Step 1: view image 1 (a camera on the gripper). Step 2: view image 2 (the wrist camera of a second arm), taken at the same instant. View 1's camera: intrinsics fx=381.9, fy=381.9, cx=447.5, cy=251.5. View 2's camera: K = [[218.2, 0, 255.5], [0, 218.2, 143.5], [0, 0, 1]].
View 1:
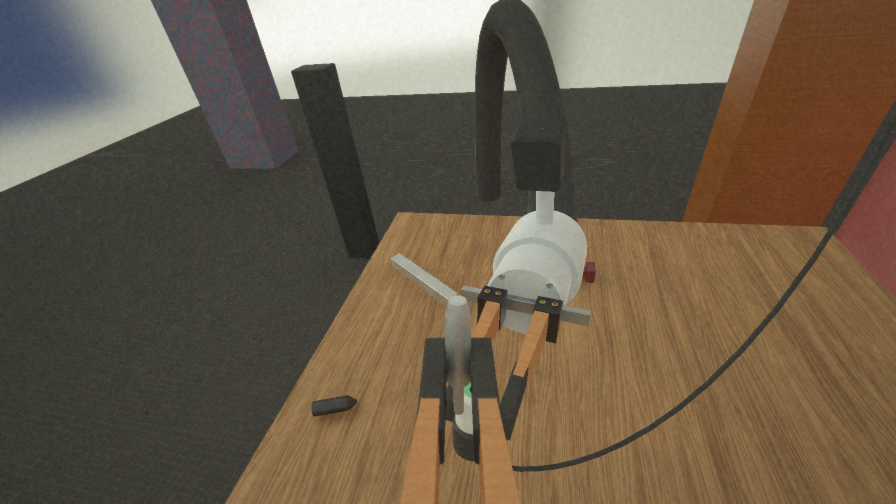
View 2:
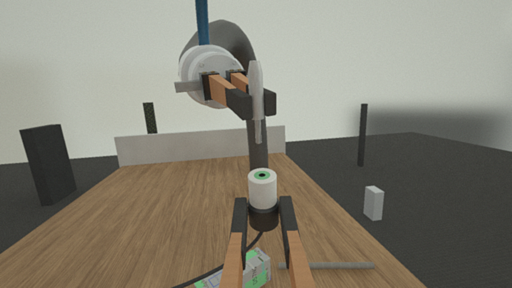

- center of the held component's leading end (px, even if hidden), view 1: [458, 411]
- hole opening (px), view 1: [474, 389]
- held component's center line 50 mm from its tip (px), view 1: [457, 308]
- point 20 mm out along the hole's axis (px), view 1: [474, 356]
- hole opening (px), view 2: [262, 175]
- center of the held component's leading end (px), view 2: [258, 143]
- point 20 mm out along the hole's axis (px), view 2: [260, 145]
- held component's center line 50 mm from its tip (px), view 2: [254, 66]
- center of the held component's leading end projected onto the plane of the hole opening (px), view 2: [259, 157]
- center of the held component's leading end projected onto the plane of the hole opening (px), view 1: [459, 431]
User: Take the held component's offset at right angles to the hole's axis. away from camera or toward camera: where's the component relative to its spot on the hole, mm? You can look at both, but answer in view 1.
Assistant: toward camera, 22.3 mm
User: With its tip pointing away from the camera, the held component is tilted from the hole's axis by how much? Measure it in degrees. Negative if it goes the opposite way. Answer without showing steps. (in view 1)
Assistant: 1
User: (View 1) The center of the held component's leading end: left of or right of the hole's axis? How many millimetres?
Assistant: left, 6.4 mm
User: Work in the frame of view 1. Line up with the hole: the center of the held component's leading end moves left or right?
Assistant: right
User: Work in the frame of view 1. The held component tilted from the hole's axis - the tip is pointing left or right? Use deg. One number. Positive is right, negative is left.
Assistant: 0
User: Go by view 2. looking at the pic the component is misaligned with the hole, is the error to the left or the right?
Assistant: to the left
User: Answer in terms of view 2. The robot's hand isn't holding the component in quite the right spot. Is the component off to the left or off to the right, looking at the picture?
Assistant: It's off to the left.
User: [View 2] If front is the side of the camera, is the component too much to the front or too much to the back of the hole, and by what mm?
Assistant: Too much to the back, 23.1 mm.
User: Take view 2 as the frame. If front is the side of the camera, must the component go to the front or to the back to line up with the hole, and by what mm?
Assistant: To the front, 23.1 mm.
